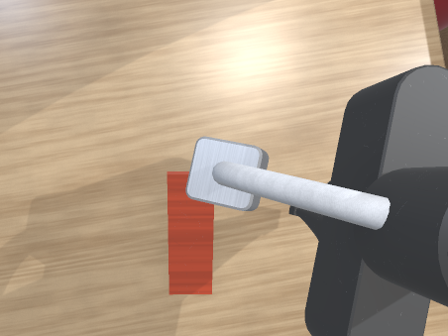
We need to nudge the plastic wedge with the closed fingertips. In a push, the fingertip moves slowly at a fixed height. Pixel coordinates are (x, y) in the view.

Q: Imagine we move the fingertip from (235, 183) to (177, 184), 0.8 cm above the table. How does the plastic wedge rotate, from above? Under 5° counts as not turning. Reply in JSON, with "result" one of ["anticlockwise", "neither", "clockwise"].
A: {"result": "anticlockwise"}
